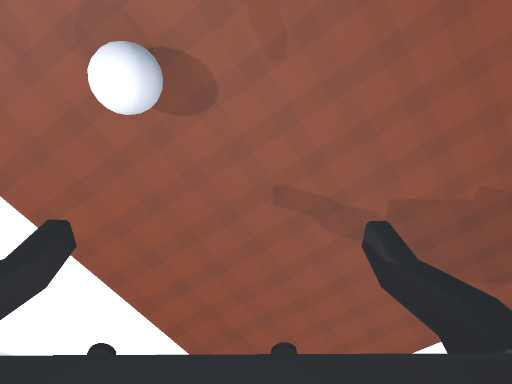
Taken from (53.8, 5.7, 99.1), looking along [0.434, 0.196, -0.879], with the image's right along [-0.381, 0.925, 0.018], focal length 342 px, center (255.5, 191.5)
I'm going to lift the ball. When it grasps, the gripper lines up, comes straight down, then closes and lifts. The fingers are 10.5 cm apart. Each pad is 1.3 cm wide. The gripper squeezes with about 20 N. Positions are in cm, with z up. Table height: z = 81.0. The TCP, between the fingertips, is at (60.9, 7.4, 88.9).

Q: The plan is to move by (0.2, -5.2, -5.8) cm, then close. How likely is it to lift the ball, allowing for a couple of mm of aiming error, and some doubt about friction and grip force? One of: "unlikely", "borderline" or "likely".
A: unlikely

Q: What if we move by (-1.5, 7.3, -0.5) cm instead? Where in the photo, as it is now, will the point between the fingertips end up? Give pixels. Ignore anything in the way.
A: (408, 255)

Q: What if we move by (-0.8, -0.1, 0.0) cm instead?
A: (223, 216)
